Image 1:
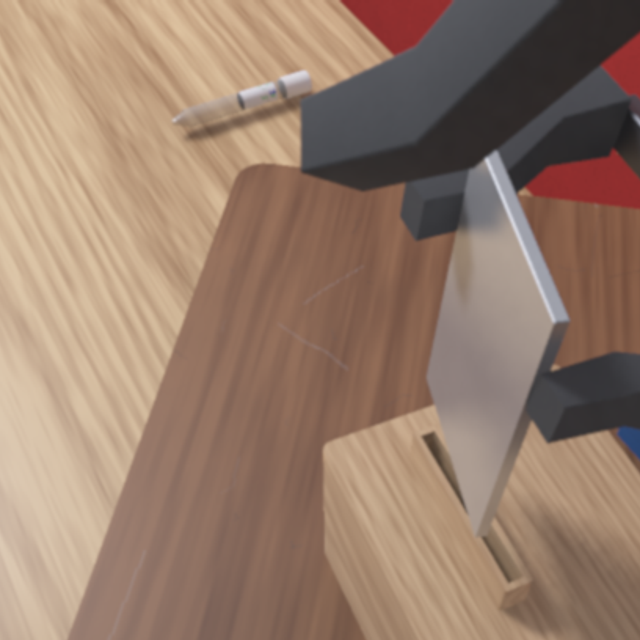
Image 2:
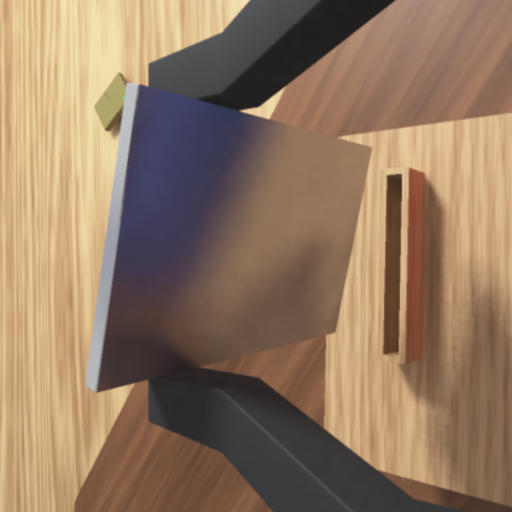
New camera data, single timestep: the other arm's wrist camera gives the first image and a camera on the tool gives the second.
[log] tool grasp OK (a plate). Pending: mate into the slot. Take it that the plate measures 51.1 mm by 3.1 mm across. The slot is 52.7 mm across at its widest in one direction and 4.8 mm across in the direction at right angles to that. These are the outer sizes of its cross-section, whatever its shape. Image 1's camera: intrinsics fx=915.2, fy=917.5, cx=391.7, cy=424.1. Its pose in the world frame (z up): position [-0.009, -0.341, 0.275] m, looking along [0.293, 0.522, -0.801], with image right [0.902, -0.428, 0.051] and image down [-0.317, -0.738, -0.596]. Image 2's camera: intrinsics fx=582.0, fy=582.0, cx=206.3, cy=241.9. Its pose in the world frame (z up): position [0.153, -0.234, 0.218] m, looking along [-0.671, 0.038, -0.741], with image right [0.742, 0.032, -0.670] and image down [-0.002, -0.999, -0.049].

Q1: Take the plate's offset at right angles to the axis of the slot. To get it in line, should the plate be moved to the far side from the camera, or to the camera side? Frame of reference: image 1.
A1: To the camera side, 2.2 mm.
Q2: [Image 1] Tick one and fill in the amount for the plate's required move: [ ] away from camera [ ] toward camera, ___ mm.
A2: Toward camera, 2.2 mm
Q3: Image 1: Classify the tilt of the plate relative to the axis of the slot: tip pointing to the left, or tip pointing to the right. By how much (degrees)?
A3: Left, 3.0°
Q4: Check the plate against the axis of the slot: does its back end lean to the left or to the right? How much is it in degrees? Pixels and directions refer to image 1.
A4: Right, 3.0°
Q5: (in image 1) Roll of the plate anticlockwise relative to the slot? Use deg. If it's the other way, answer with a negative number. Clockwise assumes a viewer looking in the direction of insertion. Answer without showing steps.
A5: -12.4
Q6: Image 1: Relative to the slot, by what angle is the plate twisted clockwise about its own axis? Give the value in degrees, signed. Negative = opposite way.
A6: 12.4
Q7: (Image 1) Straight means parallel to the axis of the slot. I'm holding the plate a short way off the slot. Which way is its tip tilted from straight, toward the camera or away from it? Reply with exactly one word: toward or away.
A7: away
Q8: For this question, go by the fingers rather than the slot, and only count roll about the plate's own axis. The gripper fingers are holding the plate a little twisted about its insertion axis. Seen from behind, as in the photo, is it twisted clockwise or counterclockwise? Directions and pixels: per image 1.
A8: Clockwise
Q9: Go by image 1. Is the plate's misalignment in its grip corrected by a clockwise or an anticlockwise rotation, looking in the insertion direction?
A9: Anticlockwise
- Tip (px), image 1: (454, 452)
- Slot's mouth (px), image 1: (469, 502)
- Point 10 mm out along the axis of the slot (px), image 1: (473, 483)
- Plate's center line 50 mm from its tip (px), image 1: (488, 331)
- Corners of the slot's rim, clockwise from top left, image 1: (420, 435), (434, 430), (523, 576), (508, 583)
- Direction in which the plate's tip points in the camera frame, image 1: [-0.10, 0.56, 0.82]
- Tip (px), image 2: (348, 241)
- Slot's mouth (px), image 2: (392, 264)
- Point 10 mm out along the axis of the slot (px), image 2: (377, 263)
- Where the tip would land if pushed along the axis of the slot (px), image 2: (380, 244)
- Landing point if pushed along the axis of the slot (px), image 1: (447, 491)
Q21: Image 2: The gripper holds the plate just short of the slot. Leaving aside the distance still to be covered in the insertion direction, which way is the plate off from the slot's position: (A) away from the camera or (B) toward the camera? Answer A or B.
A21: A
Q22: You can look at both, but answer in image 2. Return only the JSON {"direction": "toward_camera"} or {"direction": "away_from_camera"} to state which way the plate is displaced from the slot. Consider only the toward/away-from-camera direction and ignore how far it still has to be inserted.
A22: {"direction": "away_from_camera"}
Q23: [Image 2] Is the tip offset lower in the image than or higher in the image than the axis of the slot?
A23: Higher
